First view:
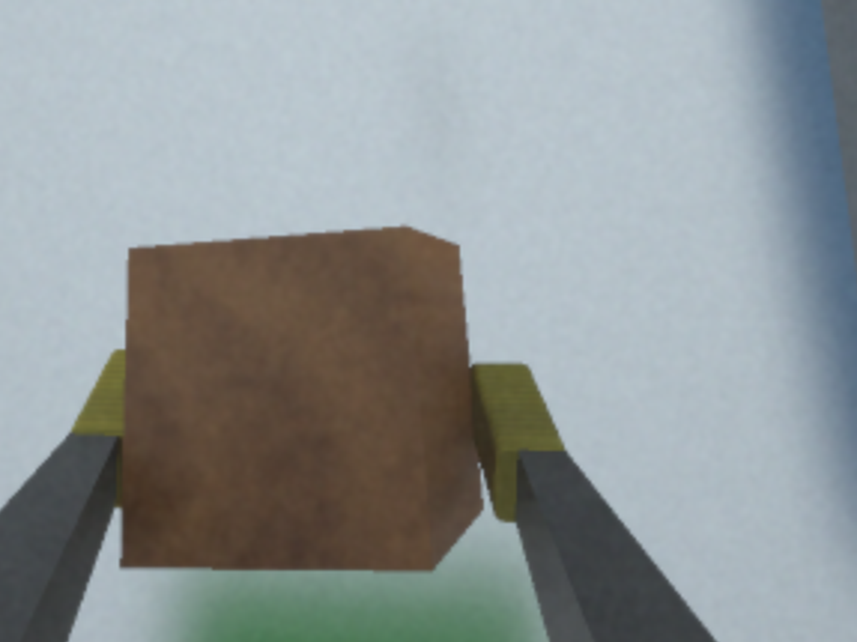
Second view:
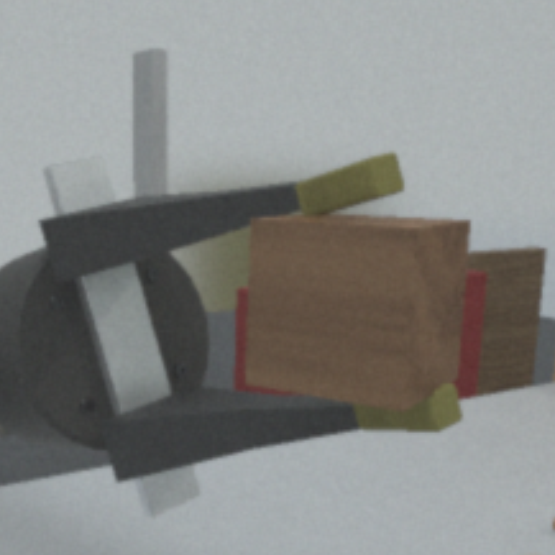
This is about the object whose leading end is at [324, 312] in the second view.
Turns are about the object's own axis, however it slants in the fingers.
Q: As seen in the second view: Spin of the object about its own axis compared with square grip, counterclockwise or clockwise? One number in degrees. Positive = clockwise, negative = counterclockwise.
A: 17
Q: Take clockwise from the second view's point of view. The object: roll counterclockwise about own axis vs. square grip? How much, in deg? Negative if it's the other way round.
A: -17
